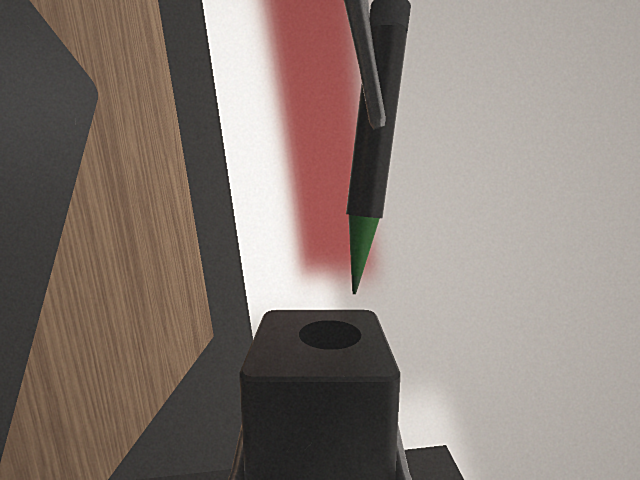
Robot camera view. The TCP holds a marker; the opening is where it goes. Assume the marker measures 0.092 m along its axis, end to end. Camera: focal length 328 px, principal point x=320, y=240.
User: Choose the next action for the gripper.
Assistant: Tilt the marker's tail end 6 degrees left and 4 degrees to the near side, pivoting on its leading end. Shift the marker 0.69 cm left and 2.81 cm to the near side. Then slide it straight in.

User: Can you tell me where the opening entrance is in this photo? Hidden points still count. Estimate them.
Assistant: x=329, y=333

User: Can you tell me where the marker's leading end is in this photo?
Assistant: x=354, y=294

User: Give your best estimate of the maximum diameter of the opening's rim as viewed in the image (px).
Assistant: 62

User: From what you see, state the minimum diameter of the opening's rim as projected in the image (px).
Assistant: 29

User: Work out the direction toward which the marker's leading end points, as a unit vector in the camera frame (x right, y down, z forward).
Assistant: [-0.11, 0.99, 0.12]

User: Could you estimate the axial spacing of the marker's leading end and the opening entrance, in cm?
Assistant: 0.05

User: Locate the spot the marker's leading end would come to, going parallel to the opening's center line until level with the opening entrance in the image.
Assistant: x=354, y=295
